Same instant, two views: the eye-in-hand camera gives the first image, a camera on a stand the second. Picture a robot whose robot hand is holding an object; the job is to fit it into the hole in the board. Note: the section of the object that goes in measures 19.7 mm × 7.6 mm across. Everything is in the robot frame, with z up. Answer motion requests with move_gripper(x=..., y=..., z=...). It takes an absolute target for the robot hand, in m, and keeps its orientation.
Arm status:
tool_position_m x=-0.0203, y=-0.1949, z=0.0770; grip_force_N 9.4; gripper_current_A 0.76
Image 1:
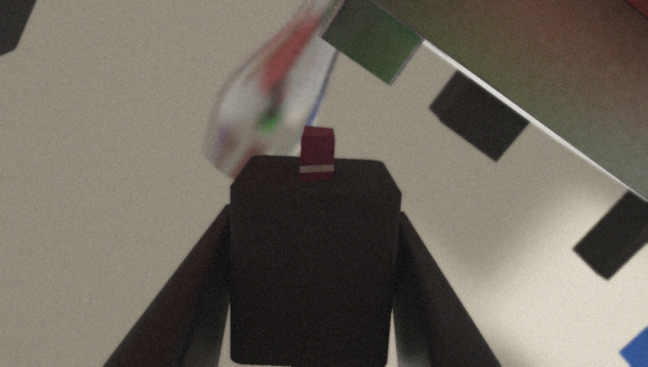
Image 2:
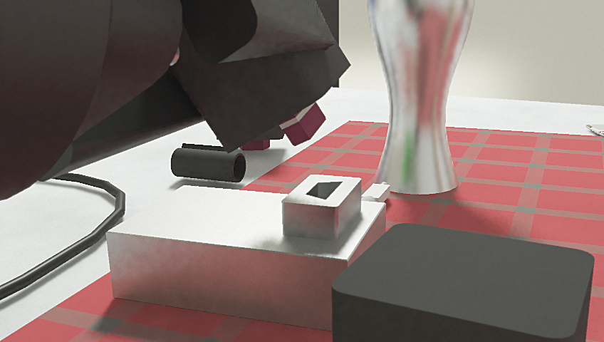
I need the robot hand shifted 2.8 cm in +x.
move_gripper(x=0.0077, y=-0.1949, z=0.0770)
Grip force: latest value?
9.4 N
